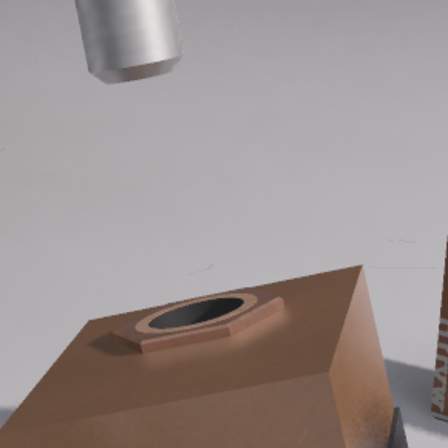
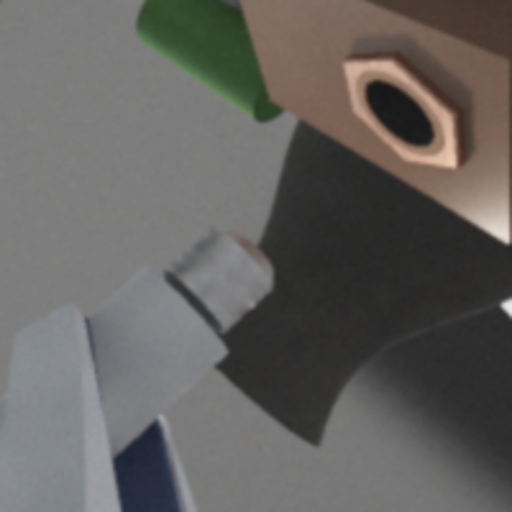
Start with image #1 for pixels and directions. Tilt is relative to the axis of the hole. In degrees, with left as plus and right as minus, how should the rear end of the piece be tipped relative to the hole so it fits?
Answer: +3.2°

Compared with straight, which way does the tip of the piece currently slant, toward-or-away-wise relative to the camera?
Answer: Toward the camera

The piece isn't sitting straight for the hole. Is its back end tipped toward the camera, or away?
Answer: Away

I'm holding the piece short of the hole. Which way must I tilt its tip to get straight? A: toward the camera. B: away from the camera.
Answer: B

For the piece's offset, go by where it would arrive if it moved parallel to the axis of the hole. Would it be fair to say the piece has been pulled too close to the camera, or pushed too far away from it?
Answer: pushed
